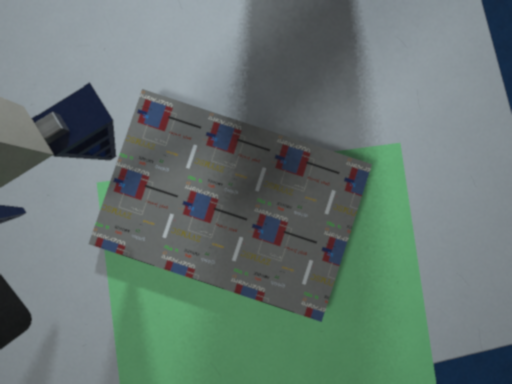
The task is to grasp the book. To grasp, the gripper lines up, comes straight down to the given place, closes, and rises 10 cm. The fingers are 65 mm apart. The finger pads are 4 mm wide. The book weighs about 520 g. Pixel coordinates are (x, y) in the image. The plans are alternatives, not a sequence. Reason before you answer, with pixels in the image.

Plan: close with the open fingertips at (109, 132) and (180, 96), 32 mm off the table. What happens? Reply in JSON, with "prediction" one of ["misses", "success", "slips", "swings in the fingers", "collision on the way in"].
Way in: clear.
Between the pads: nothing. They close 9 mm short of it.
Answer: {"prediction": "misses"}

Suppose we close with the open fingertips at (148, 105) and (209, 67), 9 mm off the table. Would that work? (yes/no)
Way in: a finger hits the book at (144, 102).
Answer: no
